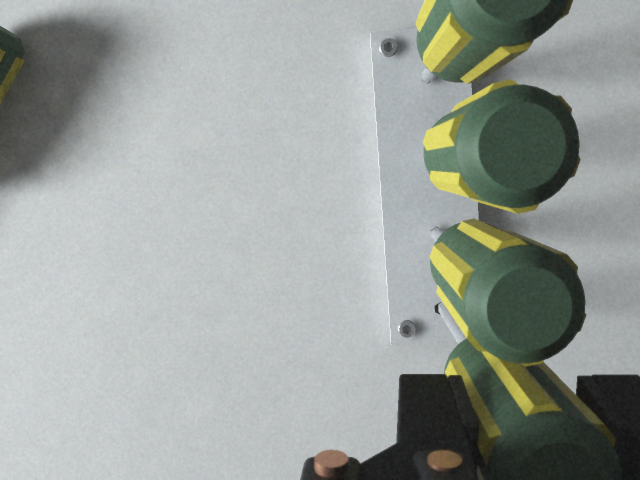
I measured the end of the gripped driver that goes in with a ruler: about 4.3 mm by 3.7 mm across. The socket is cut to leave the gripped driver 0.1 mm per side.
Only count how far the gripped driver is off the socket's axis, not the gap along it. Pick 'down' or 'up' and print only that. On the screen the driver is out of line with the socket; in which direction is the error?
up
